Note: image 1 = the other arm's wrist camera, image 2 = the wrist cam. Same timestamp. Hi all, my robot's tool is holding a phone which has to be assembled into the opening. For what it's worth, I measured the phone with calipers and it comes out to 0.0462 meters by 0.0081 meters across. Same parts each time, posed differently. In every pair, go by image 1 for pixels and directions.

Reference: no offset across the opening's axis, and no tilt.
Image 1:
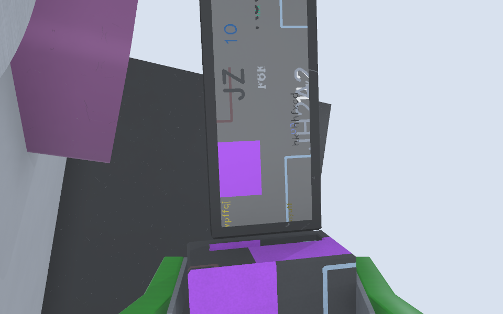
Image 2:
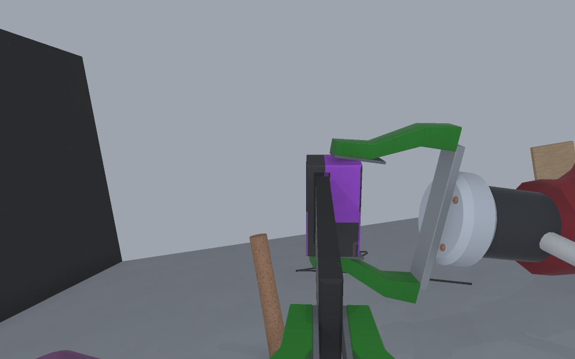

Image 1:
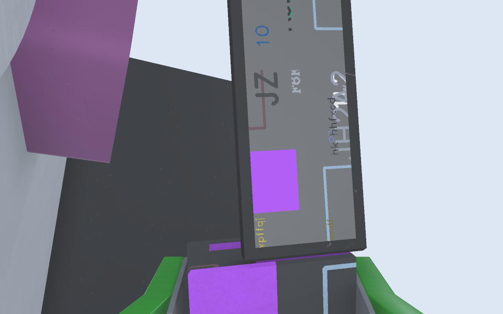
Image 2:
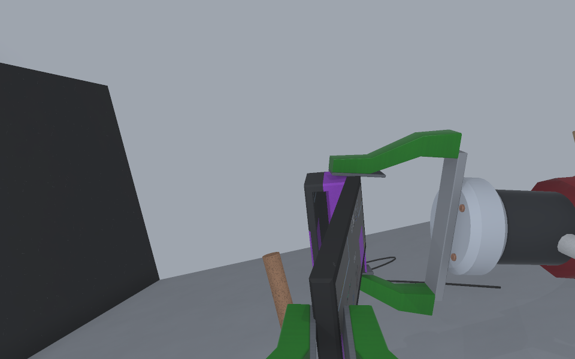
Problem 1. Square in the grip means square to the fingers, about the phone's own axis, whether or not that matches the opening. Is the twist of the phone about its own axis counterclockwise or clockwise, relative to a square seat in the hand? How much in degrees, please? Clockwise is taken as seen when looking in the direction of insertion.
Counterclockwise, 6°
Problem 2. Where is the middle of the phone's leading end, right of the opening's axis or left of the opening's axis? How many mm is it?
Right, 14.8 mm
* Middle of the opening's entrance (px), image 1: [266, 241]

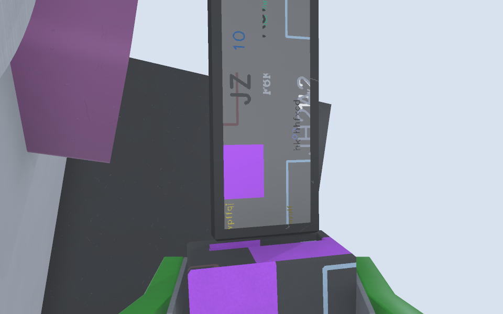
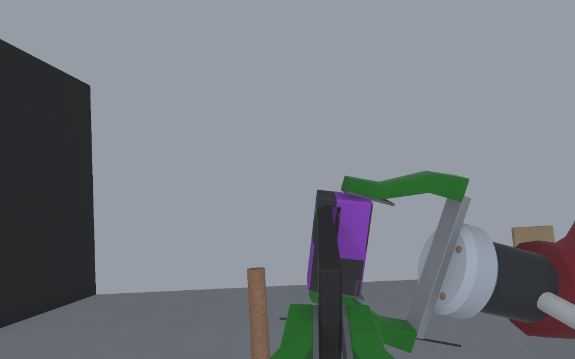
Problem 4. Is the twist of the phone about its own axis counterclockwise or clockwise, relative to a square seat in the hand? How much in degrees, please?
0°
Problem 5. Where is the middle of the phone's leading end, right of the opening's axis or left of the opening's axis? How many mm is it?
Left, 0.1 mm
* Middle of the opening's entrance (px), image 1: [266, 241]

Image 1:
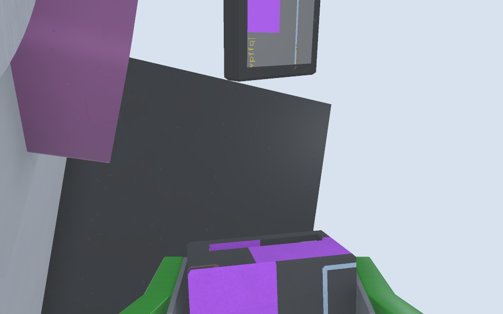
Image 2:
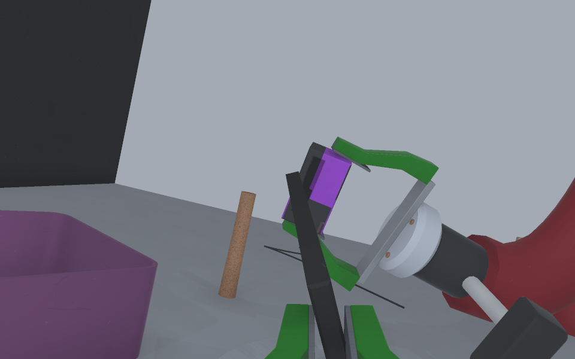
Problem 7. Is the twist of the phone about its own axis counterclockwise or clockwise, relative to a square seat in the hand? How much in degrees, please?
Counterclockwise, 13°
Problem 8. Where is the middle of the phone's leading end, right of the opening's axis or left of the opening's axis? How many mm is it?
Right, 5.4 mm
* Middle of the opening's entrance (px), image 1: [266, 241]
